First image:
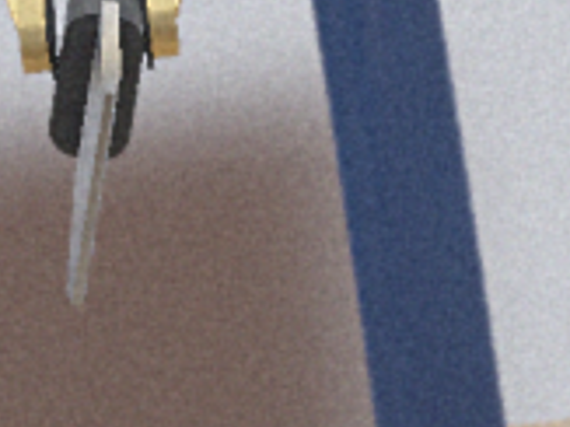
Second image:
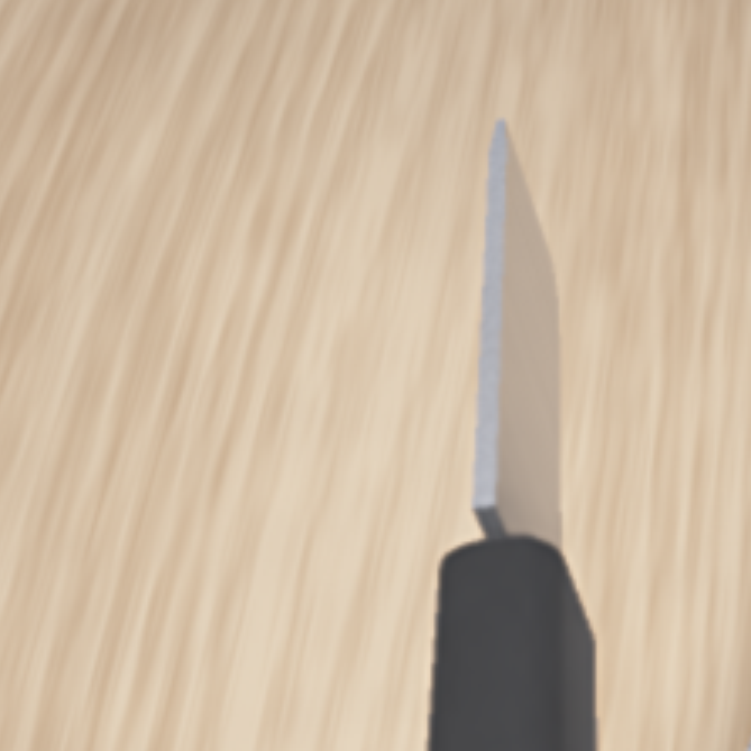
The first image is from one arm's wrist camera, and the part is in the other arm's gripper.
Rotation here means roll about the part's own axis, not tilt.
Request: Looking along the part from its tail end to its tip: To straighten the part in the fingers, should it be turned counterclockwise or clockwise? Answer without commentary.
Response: Clockwise
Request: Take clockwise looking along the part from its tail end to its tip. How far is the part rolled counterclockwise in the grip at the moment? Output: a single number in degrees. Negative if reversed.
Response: 16
